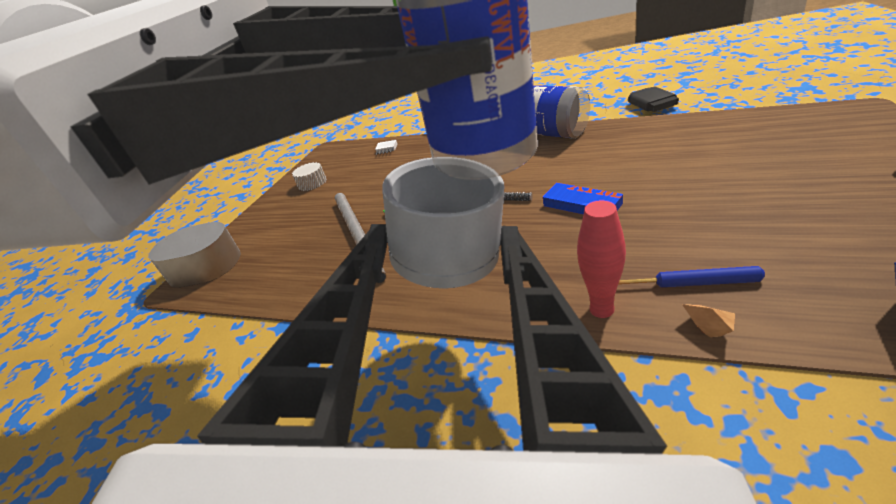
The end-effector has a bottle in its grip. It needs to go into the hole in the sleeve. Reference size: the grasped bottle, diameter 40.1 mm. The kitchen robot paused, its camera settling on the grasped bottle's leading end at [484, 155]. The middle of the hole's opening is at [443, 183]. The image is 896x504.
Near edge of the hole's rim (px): [440, 210]
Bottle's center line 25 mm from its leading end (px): [475, 91]
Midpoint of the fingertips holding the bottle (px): [494, 32]
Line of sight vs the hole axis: 61°
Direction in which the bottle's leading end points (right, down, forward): [0.18, 0.78, 0.60]
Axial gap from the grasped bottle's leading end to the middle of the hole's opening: 13.3 mm
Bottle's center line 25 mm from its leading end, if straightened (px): [488, 89]
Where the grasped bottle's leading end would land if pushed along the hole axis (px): [483, 185]

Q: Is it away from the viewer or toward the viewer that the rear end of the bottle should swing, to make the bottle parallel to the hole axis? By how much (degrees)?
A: 1° away

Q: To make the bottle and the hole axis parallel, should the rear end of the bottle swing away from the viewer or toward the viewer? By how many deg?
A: 1° away

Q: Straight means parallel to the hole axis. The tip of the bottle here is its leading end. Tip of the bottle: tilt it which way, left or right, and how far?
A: 10° to the left

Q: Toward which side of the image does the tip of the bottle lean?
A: Right

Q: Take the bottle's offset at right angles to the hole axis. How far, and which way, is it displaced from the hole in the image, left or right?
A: 16.2 mm right

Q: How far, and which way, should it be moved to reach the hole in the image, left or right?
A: 16.2 mm left

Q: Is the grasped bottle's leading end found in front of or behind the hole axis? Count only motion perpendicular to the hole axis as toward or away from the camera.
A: In front

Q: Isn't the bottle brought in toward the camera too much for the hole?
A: Yes
